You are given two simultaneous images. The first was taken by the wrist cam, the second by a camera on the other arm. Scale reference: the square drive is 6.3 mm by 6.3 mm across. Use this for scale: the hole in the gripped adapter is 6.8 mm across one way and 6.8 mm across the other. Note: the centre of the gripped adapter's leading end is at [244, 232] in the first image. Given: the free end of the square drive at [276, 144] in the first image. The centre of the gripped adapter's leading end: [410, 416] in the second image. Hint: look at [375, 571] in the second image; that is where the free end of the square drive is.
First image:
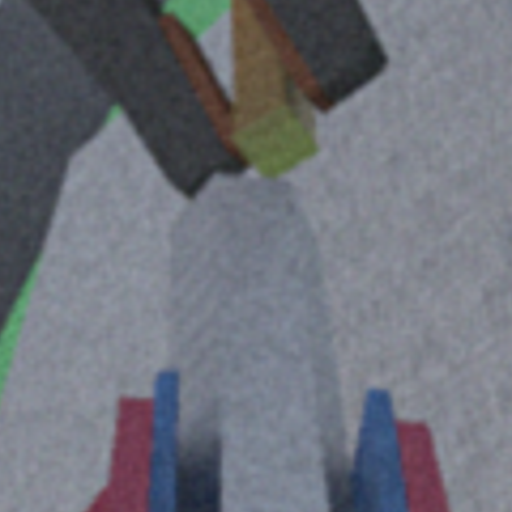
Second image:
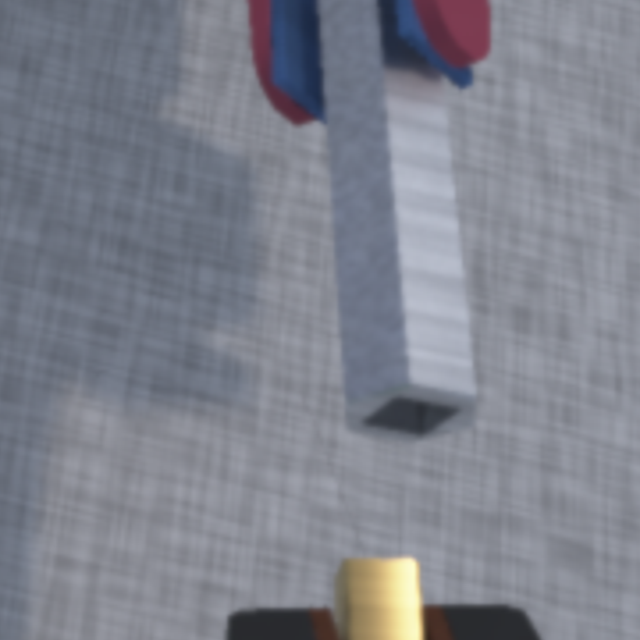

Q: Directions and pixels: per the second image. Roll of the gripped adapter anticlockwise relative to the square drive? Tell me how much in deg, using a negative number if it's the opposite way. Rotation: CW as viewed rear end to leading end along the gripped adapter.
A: +20

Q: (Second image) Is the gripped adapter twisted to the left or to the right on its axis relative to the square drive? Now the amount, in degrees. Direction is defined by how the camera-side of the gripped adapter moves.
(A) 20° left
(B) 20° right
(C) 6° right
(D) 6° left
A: B

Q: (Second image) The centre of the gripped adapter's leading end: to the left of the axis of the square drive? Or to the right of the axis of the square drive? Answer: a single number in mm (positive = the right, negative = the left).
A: +3.7

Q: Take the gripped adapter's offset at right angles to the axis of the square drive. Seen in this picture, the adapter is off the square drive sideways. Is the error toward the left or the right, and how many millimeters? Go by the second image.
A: Toward the right, 3.7 mm

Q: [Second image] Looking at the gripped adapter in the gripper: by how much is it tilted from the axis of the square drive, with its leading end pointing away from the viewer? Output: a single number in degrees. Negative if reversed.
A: +1

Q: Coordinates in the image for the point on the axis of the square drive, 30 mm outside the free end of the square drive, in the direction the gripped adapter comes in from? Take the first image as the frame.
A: [288, 307]

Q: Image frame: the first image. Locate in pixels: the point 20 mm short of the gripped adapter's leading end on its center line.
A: [251, 353]

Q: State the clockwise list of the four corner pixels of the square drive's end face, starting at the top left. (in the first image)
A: [231, 136], [285, 103], [321, 151], [267, 184]

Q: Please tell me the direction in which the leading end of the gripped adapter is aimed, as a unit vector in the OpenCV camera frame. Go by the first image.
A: [0.03, -0.50, 0.87]

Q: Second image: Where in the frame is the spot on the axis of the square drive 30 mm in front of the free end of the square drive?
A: [359, 261]

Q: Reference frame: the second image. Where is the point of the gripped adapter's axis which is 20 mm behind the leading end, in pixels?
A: [393, 220]

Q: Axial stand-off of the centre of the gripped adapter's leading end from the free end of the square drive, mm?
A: 14.4 mm

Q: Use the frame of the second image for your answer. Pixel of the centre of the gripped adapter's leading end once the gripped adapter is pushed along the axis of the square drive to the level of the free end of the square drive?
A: [420, 573]

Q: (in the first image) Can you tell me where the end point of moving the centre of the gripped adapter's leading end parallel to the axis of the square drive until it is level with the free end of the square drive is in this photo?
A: [242, 161]
